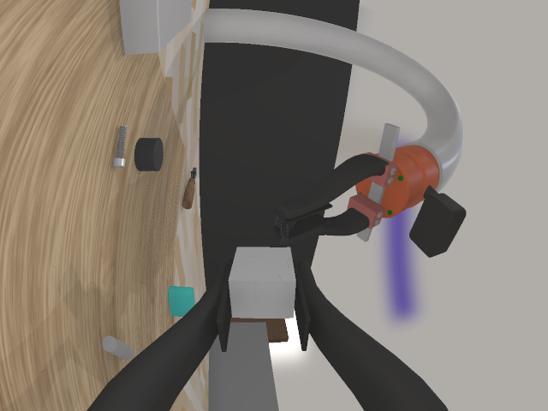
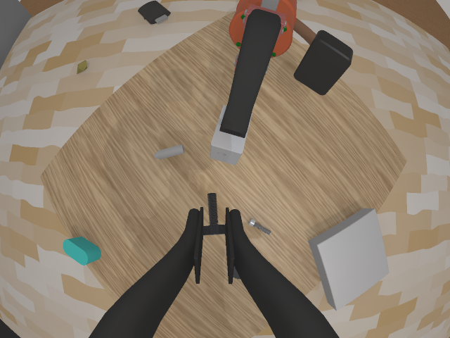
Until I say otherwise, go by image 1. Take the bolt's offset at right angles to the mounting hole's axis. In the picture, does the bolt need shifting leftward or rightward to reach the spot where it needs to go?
It needs shifting leftward.
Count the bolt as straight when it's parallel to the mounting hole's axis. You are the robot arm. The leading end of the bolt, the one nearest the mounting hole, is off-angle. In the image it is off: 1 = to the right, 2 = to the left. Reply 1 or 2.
2
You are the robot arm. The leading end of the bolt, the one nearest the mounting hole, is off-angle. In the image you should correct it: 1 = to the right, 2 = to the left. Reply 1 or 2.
1
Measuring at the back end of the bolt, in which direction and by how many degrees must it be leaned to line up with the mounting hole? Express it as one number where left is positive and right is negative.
+7°
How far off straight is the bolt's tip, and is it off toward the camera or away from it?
19°, away from the camera
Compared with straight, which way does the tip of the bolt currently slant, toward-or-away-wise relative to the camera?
Away from the camera
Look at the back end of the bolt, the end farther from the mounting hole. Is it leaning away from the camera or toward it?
Toward it
